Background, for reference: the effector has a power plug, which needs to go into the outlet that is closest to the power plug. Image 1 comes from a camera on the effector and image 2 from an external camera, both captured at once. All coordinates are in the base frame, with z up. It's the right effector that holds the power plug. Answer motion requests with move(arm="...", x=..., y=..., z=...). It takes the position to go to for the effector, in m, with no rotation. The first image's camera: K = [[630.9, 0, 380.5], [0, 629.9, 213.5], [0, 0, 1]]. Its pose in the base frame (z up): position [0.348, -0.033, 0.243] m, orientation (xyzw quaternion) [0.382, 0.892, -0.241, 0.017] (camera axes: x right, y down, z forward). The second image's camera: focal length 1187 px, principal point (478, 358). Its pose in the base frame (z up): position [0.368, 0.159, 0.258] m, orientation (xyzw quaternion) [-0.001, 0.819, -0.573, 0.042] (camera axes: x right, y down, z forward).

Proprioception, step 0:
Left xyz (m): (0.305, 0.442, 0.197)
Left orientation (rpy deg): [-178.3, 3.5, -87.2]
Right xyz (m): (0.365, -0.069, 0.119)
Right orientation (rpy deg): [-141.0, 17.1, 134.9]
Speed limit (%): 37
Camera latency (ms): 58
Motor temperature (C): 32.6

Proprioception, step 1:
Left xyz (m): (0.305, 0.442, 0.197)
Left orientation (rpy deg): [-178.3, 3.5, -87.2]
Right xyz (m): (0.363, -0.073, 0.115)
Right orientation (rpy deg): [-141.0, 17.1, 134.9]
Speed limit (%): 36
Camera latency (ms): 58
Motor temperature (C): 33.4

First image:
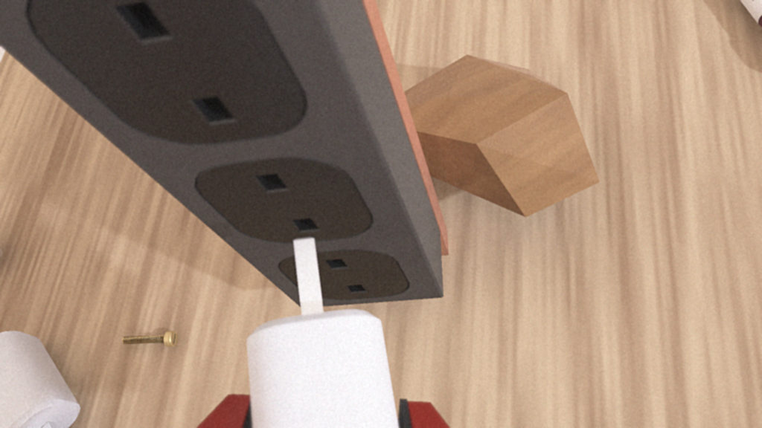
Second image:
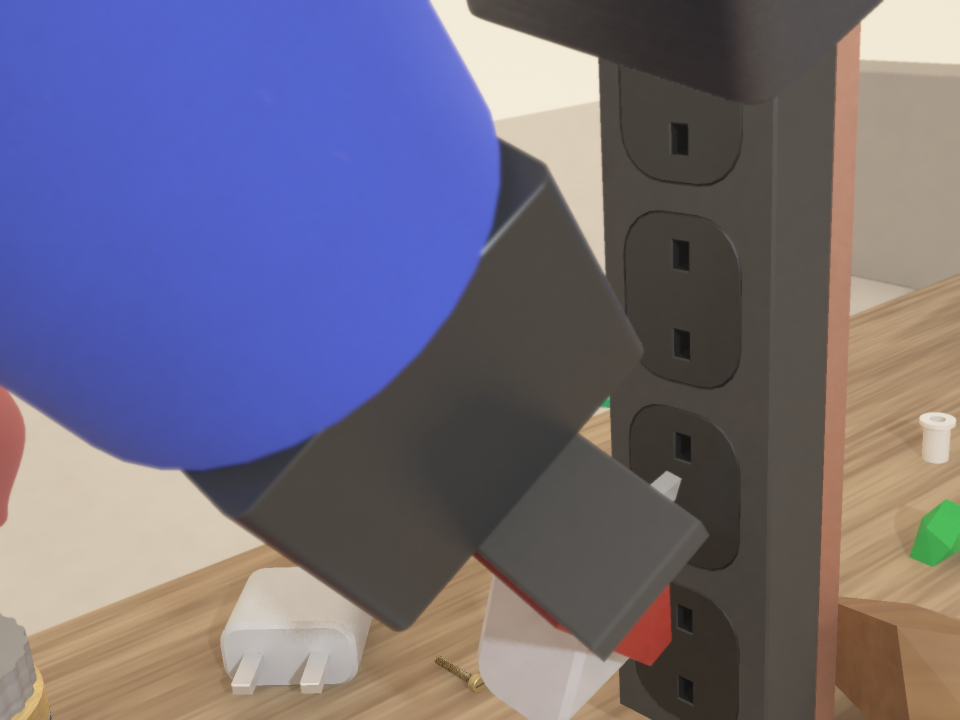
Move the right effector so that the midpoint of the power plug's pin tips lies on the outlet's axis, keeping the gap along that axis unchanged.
move(arm="right", x=0.366, y=-0.075, z=0.117)
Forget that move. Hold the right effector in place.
move(arm="right", x=0.363, y=-0.073, z=0.115)
